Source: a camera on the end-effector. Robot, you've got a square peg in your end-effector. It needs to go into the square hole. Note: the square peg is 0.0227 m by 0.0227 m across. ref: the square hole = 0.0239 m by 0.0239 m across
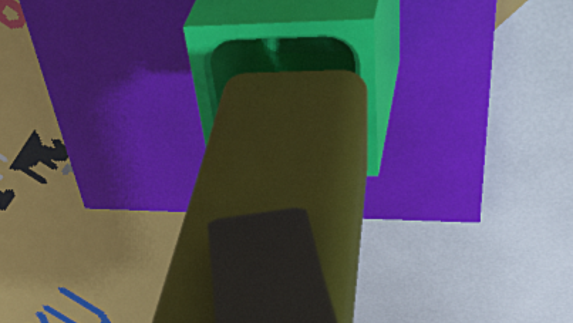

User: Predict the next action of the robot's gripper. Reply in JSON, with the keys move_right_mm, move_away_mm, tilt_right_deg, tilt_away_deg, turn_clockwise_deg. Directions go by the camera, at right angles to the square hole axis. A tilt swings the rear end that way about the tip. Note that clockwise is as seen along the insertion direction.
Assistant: {"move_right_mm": -3.3, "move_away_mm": -0.4, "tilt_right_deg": -3, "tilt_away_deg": 4, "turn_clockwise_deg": -2}
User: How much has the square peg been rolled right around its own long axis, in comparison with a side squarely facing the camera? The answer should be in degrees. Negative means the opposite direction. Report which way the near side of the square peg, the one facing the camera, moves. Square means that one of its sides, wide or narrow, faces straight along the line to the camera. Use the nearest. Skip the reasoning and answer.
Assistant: -11.7
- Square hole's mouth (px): (283, 103)
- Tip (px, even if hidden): (296, 129)
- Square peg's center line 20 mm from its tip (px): (282, 203)
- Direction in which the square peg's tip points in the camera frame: [0.24, -0.68, 0.69]
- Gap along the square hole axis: 5.2 mm
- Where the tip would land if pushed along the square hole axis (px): (302, 110)
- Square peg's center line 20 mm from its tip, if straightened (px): (273, 208)
